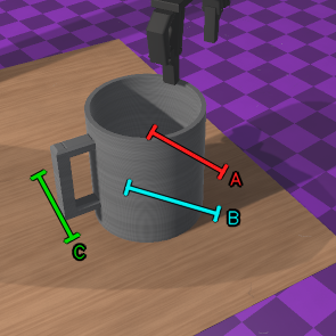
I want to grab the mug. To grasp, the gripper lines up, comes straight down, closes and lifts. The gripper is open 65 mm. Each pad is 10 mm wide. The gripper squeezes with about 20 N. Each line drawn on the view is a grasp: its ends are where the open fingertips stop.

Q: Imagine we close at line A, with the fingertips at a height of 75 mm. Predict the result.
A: It's held firmly, and lifts cleanly.
